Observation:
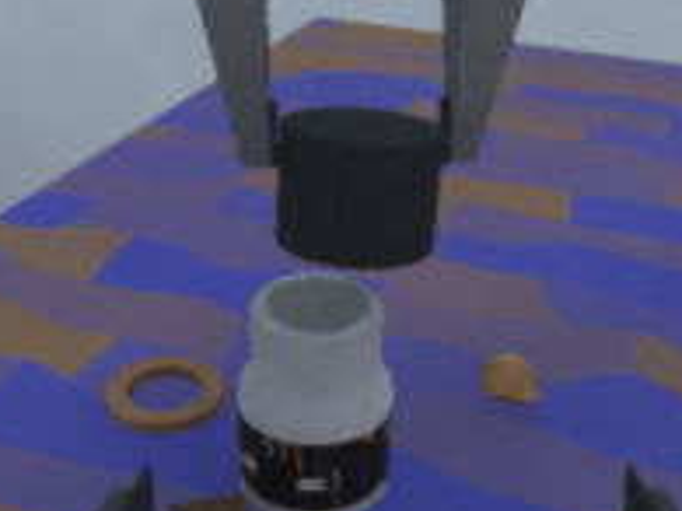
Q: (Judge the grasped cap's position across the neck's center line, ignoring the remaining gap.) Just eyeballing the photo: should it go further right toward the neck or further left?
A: It should go further left.
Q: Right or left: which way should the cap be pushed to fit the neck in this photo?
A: It should be pushed to the left.
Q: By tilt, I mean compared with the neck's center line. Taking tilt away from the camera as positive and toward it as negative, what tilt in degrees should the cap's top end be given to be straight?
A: -7°
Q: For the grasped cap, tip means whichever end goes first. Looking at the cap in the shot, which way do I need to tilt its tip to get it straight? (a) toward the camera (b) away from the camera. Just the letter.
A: b
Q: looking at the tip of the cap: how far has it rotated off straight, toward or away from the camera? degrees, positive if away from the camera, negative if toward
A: -7°
